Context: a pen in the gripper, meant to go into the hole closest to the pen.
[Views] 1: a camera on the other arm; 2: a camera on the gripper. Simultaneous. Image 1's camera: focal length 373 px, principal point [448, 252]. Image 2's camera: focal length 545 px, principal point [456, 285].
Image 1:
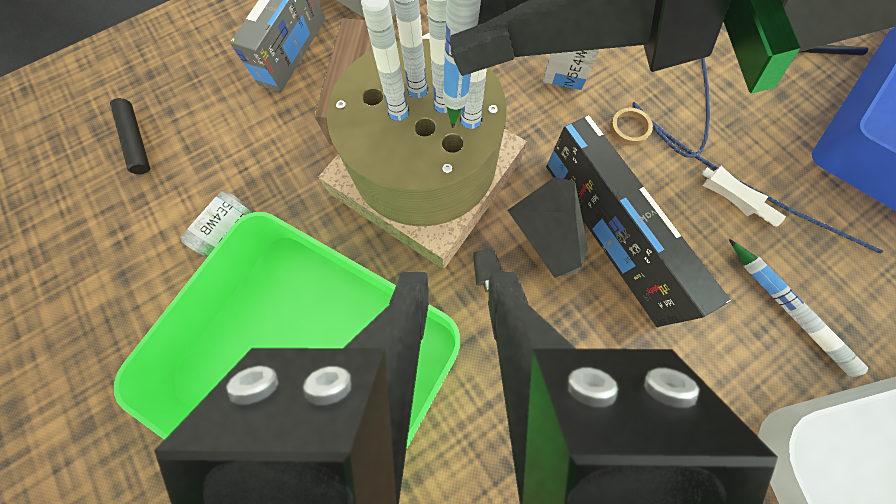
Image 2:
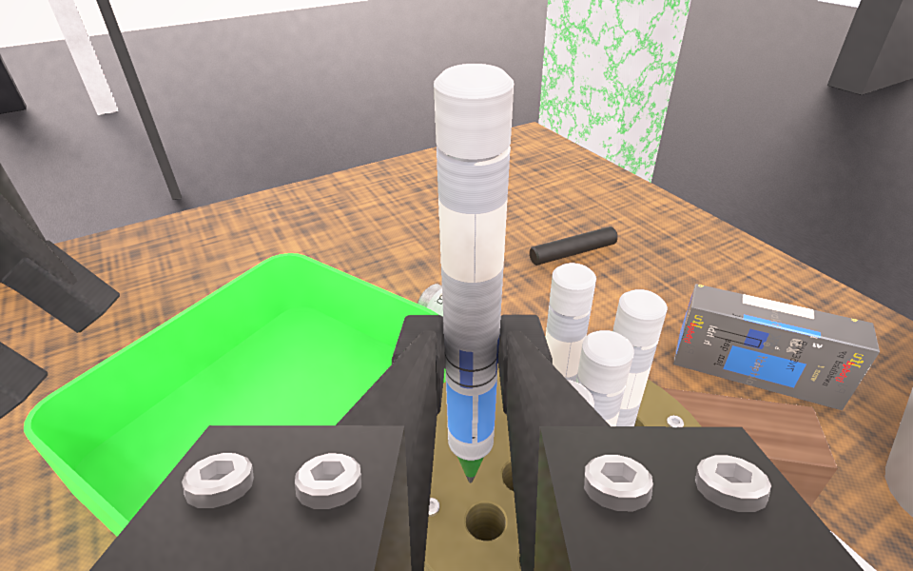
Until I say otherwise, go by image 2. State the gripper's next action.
Swing the pen's upper end 3 degrees to the far side, pivoting on its lower end. Shift the pen 4 mm right. Then slide it straight in.
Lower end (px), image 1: [452, 127]
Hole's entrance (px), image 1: [452, 142]
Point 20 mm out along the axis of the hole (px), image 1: [452, 118]
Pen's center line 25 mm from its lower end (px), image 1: [456, 88]
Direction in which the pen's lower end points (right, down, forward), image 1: [-0.04, 0.32, 0.95]
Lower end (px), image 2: [470, 481]
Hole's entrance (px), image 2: [485, 520]
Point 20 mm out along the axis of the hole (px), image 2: [486, 479]
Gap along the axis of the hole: 19 mm
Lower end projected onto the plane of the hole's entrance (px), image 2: [470, 519]
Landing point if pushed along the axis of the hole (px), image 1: [452, 149]
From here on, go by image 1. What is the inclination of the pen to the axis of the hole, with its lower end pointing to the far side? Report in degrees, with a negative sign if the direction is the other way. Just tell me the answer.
-1
